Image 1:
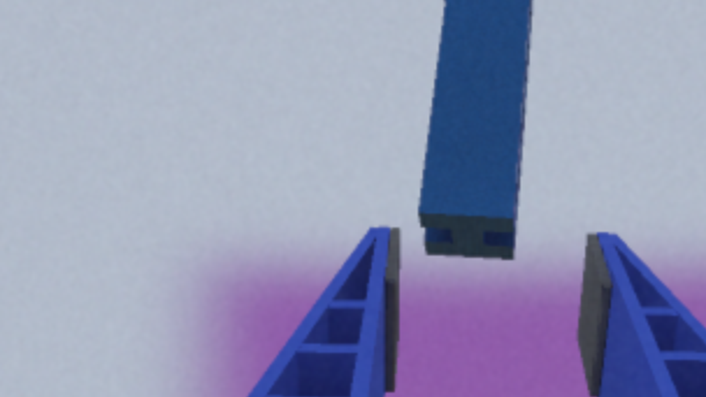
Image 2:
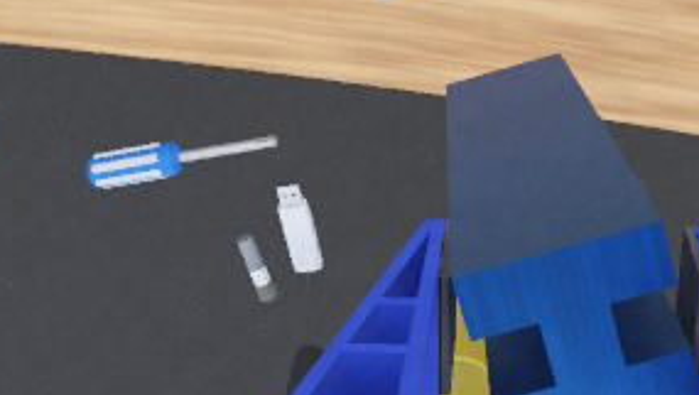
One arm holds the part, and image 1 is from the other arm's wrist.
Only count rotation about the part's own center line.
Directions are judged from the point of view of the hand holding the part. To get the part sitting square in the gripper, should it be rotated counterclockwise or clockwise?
clockwise

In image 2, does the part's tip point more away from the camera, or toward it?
away
